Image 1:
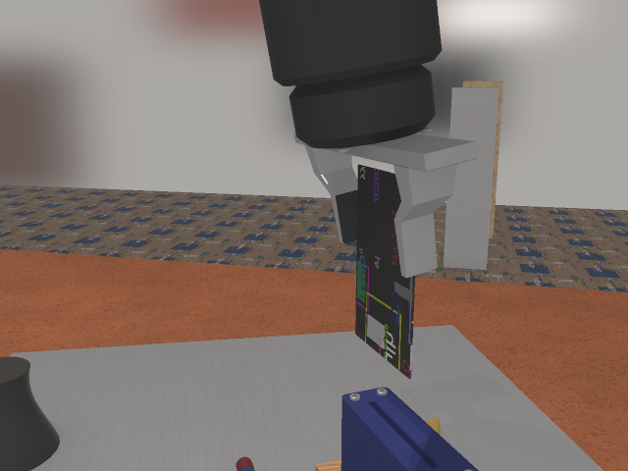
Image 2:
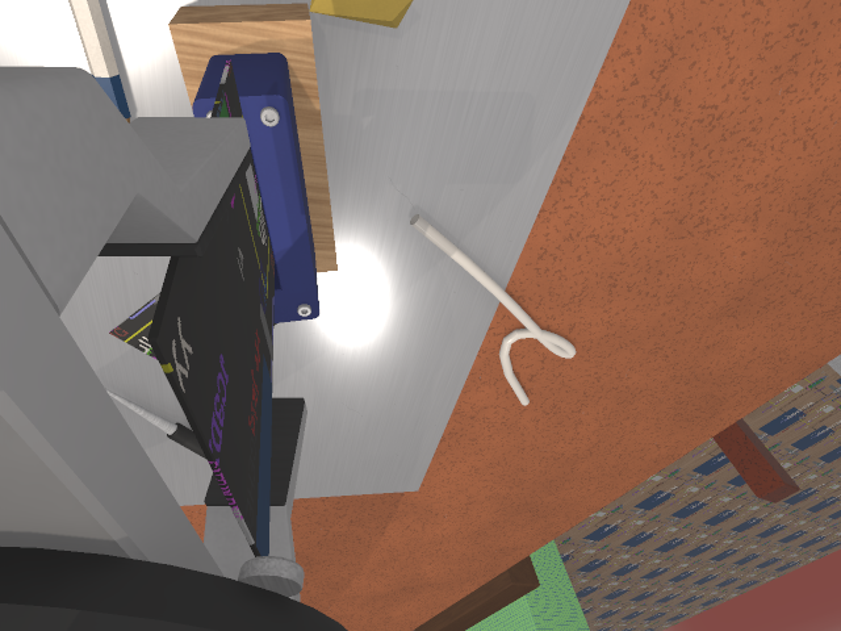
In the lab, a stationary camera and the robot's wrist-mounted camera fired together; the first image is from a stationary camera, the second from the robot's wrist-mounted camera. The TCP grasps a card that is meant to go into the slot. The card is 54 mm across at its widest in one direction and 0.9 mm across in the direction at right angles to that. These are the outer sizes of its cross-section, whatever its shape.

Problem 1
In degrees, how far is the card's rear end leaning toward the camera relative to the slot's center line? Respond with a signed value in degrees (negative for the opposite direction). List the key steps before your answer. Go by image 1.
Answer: Tip at (380, 355)
50 mm back along its center line: (383, 251)
If it were straight, that would be at (383, 251)
The difference has a component of 0.0 px away from the camera
At about 0.56 px/mm, that's 0.0 / 0.56 = 0.0 mm
Its rear end leans asin(0.0 / 50) = 0° that way
So: 0
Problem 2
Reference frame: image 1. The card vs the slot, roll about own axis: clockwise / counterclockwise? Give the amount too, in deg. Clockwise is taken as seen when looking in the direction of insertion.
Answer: 0°
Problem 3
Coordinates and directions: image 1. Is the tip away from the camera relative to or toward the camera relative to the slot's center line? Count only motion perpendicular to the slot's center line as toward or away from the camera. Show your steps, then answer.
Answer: Image 1: tip at (380, 355), slot at (400, 430)
Image 2: tip at (254, 176), slot at (261, 222)
Let g be the gap along the axis, d the offset away from image 1's camera, and s the offset to the right in image 1
s ≈ -9.6 mm
In image 1 it looks 32.9 mm out along the axis: 0.86 g + 0.51 d + 0.01 s = 32.9
In image 2 it looks -11.0 mm out along the axis: 0.52 g - 0.82 d + 0.23 s = -11.0
Solving: g = 23.3 mm, d = 25.5 mm
So: away
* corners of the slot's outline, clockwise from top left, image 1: (367, 401), (373, 400), (439, 465), (432, 467)
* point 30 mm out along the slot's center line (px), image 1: (402, 366)
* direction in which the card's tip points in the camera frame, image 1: [0.00, 0.97, 0.23]
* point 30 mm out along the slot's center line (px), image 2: (258, 279)
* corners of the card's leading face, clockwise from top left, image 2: (228, 67), (232, 66), (274, 259), (270, 260)
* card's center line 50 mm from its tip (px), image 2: (242, 305)
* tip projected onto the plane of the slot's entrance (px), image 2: (257, 139)
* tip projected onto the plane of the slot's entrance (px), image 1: (379, 400)
